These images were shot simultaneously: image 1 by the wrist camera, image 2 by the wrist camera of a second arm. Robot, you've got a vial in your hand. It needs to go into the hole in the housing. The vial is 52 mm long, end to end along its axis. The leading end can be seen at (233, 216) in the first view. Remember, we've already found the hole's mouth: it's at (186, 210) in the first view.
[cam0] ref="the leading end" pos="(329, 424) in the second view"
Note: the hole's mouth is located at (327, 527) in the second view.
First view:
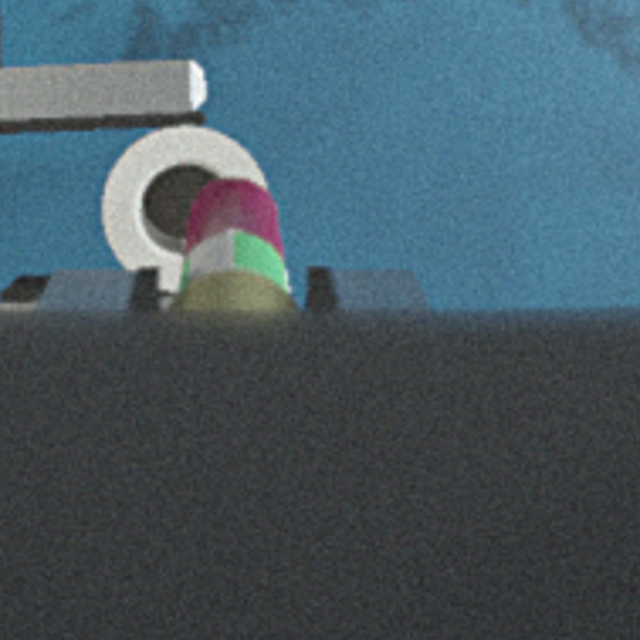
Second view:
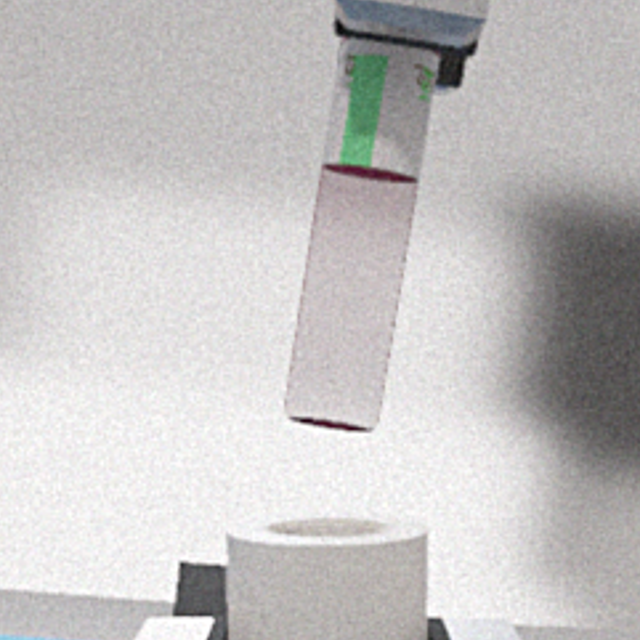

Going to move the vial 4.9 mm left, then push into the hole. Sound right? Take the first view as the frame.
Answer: Not yet. Swing the vial's back end 4° right and 9° up in the image, pivoting on its leading end. Then make that move, and push it straight in.
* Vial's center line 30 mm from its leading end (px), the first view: (233, 301)
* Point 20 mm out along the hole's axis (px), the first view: (191, 224)
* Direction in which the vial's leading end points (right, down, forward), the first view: [-0.03, -0.24, 0.97]
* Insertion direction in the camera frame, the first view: [-0.09, -0.07, 0.99]
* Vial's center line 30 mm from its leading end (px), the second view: (377, 127)
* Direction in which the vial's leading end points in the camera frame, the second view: [-0.16, 0.96, 0.25]
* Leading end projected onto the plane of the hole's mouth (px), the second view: (330, 519)
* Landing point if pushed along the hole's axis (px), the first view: (228, 210)
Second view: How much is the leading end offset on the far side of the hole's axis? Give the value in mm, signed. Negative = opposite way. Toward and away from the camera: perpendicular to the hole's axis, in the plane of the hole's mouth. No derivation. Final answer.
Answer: +4.9
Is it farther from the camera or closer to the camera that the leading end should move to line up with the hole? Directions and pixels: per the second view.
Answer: Closer
